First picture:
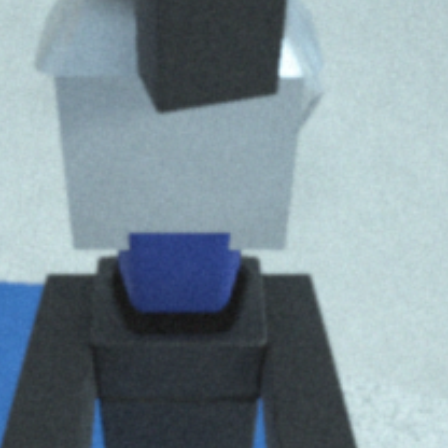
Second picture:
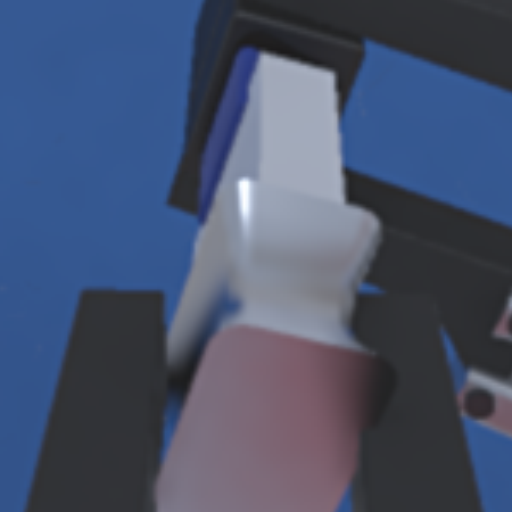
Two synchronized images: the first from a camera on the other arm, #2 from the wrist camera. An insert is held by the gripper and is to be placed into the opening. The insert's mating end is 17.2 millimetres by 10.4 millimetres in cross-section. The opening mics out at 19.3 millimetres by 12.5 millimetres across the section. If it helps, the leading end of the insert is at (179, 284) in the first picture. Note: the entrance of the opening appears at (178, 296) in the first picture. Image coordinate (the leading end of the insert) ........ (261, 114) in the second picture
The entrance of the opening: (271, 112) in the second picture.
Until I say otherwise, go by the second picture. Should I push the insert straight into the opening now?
Not yet. Move the insert 1.2 mm to the right. Then guide it straight in.
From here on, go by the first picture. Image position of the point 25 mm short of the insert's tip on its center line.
(179, 139)
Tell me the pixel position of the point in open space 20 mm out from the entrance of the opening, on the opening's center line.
(178, 185)
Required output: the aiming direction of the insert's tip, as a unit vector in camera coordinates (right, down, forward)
[0.00, 0.70, 0.71]
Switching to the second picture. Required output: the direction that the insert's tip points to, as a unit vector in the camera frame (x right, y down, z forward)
[0.00, -0.58, 0.81]
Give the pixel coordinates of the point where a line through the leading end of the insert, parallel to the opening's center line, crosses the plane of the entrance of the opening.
(261, 109)
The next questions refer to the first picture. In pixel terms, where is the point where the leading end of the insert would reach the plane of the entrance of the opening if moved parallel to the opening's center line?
(179, 290)
